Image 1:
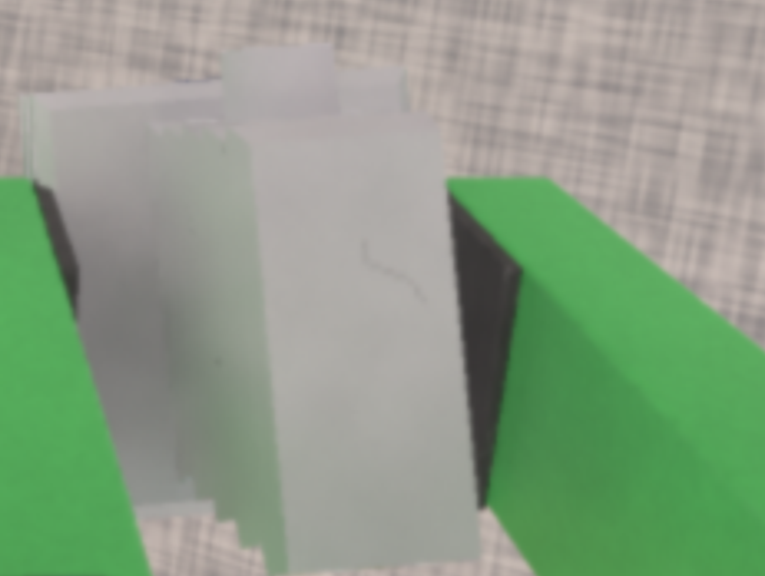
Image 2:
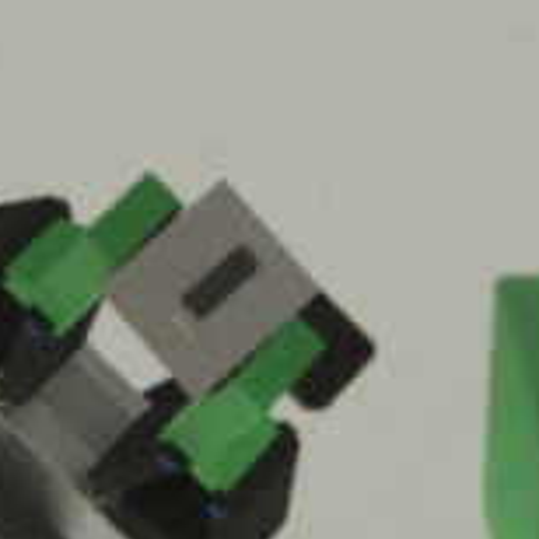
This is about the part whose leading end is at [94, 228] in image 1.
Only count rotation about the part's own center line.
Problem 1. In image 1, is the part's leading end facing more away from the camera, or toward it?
away
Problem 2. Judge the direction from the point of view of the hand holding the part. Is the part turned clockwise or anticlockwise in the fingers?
anticlockwise
